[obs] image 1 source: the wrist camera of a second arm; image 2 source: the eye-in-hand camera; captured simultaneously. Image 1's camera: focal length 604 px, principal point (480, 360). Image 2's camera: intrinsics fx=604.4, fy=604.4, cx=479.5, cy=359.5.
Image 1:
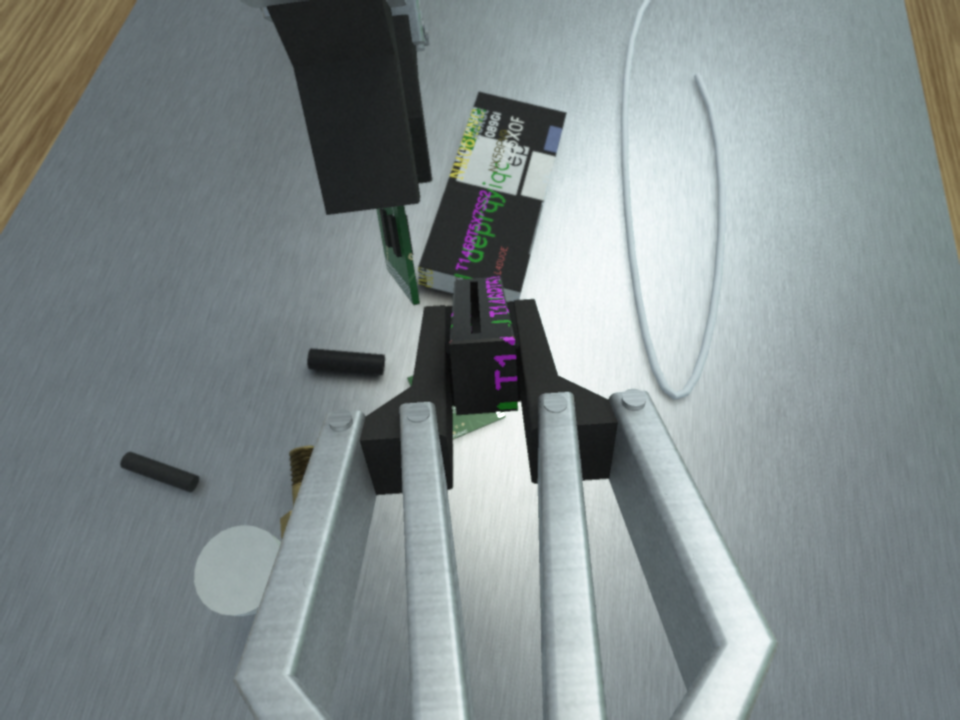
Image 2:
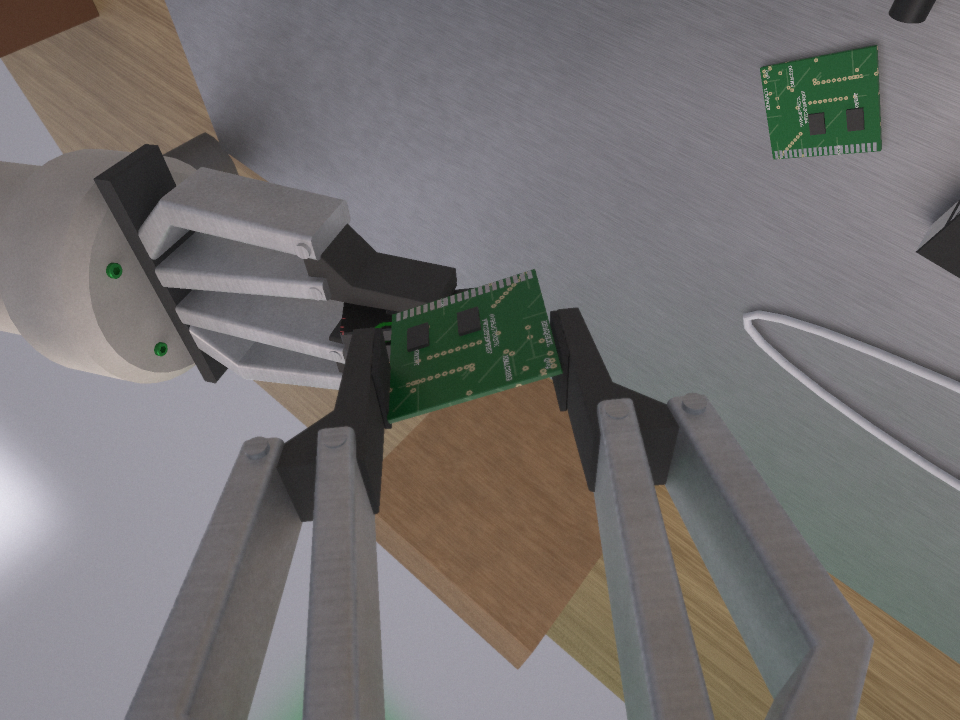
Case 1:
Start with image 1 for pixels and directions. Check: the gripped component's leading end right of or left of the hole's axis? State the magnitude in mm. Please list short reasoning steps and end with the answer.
Leading end at (401, 285), hole at (474, 303)
Gap along the axis ≈ 2.6 mm
Pushed straight in, it lands at (402, 295)
Its miss has a component of 70.7 px left
Scale that way ≈ 4.13 px/mm
Offset = 70.7 / 4.13 = 17.1 mm
So: 17.1 mm left

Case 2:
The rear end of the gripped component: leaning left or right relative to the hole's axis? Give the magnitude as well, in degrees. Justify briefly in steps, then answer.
Leading end at (401, 285)
10 mm back along its center line: (394, 245)
If it were straight, that would be at (396, 245)
The difference has a component of 2.0 px left
At about 4.12 px/mm, that's 2.0 / 4.12 = 0.5 mm
Its rear end leans asin(0.5 / 10) = 3° that way, so its leading end points right
So: 3° left

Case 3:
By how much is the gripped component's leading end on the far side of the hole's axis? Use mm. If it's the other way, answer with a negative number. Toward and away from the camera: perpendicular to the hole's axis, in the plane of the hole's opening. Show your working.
Image 1: leading end at (401, 285), hole at (474, 303)
Image 2: leading end at (463, 293), hole at (426, 339)
Let g be the gap along the axis, d the offset away from image 1's camera, and s the offset to the right in image 1
s ≈ -17.1 mm
In image 1 it looks 6.0 mm out along the axis: 0.96 g + 0.28 d + 0.02 s = 6.0
In image 2 it looks 10.2 mm across the axis (right is positive): 0.98 d + 0.17 s = 10.2
Solving: g = 2.7 mm, d = 13.4 mm
So: 13.4

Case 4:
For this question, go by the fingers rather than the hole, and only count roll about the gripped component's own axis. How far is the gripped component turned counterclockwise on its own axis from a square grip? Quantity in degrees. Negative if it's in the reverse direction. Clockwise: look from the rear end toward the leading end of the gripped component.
15

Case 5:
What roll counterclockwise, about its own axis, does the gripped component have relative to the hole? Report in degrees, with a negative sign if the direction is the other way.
15

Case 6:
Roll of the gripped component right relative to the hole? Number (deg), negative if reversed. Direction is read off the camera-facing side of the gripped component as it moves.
15

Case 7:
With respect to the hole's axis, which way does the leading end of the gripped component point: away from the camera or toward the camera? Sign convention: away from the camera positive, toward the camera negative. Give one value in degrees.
0
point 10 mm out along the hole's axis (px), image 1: (471, 261)
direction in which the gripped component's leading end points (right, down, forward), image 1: [0.12, 0.92, 0.36]
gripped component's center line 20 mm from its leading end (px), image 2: (467, 340)
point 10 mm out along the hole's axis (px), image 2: (427, 362)
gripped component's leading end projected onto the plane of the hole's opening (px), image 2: (462, 288)

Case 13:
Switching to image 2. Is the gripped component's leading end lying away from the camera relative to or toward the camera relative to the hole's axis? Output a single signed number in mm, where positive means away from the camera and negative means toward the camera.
-18.7
